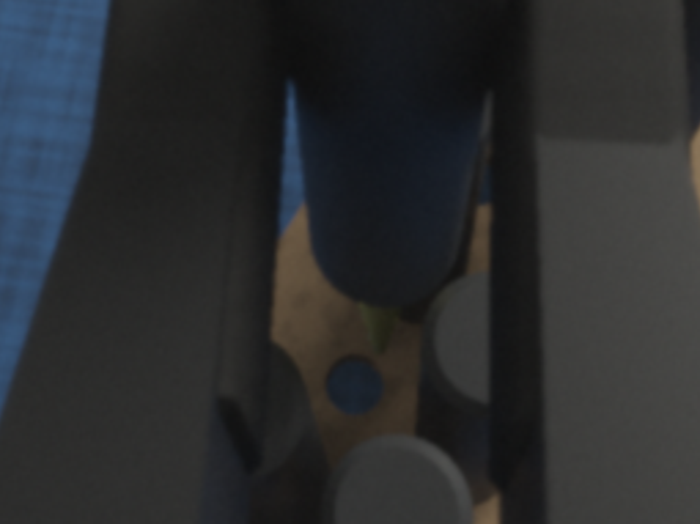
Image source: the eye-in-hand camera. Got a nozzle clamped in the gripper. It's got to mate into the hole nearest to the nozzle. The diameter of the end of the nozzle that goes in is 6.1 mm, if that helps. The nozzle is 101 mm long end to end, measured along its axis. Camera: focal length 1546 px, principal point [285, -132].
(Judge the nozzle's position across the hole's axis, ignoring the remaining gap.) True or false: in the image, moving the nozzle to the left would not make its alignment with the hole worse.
True

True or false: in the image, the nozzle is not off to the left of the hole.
True

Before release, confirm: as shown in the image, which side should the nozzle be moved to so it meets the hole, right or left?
Left

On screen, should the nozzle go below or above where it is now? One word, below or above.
above

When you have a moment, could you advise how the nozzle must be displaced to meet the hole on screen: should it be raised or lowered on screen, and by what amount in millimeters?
Raised, 2.0 mm
